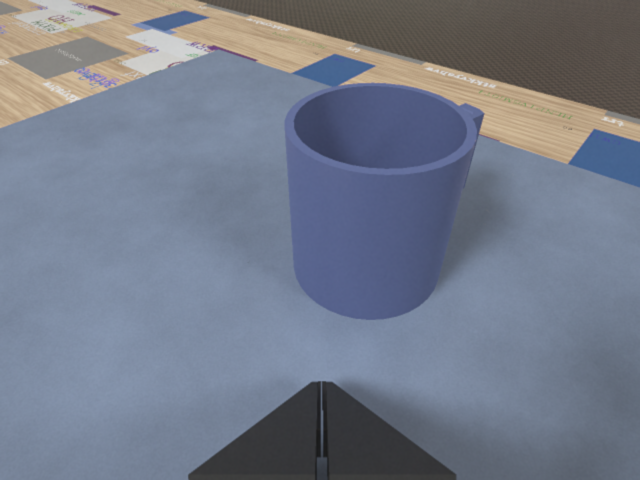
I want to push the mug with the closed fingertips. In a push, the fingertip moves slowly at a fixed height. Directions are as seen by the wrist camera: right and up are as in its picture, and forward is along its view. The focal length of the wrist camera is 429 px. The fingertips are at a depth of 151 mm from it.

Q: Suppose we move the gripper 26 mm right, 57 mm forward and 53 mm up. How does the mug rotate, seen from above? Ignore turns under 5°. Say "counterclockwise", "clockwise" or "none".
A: none

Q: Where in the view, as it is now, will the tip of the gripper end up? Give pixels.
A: [374, 242]

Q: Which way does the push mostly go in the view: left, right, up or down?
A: up

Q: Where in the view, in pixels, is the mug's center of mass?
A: [380, 205]
